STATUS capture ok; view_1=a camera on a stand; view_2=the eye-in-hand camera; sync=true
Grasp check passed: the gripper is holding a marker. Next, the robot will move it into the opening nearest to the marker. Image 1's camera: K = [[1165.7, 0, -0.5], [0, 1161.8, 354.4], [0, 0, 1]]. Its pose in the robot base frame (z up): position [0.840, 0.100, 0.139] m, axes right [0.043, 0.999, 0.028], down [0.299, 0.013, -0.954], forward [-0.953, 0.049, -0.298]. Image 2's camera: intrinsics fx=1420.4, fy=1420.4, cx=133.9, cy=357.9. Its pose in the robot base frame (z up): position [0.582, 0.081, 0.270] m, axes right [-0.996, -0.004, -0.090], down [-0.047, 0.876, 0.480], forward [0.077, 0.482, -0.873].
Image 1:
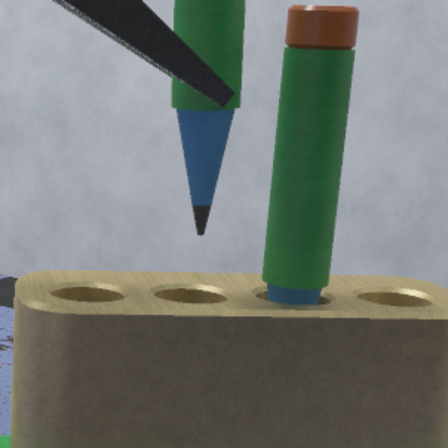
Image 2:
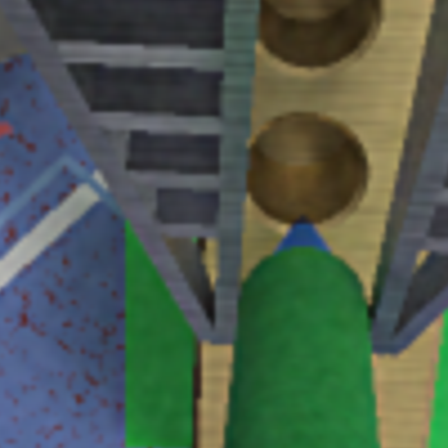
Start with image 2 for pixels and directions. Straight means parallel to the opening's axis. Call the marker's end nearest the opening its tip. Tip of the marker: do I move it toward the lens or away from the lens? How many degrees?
Toward the lens, 3°
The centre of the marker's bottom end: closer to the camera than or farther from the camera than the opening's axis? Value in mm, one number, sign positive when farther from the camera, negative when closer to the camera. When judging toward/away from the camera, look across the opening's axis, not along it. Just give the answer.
1.1
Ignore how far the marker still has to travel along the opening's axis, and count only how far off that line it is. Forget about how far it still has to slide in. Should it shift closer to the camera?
Yes
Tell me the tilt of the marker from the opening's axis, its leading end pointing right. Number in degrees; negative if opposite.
1
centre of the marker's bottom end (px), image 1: [200, 234]
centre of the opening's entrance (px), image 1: [191, 293]
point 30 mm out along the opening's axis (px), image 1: [201, 166]
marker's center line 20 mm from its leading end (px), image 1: [204, 148]
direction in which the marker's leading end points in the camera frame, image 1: [0.02, 0.95, 0.32]
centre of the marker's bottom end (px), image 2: [303, 219]
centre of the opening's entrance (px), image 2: [302, 175]
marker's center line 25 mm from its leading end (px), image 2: [302, 291]
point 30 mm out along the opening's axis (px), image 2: [305, 260]
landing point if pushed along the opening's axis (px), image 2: [301, 182]
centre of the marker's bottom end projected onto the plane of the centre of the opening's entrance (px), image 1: [195, 293]
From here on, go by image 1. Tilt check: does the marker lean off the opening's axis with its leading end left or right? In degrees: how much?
2° right
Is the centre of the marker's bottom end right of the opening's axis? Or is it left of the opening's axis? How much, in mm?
1.1 mm right
